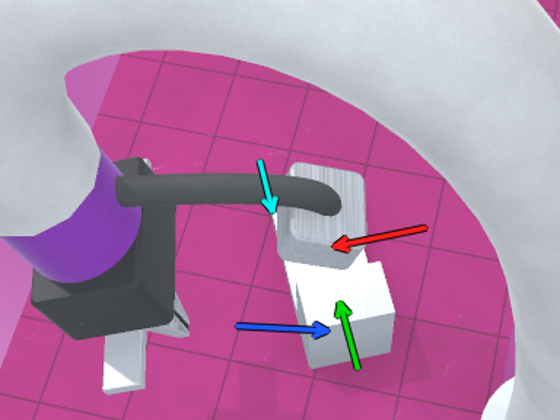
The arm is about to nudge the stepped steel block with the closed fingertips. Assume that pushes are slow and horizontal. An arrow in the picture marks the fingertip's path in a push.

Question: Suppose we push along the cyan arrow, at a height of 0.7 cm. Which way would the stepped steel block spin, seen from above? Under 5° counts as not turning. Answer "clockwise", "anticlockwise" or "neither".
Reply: neither
